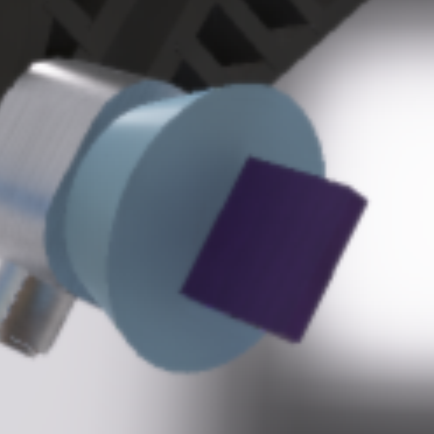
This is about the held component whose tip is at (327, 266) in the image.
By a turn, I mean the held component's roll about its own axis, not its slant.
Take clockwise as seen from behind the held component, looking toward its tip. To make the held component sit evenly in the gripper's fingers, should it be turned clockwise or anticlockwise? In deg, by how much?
Anticlockwise, 11 degrees

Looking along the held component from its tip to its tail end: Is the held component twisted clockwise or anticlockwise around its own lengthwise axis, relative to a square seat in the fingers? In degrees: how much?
Anticlockwise, 11 degrees

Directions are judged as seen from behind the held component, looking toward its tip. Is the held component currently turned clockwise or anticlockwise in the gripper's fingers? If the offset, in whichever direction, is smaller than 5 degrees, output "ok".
Clockwise
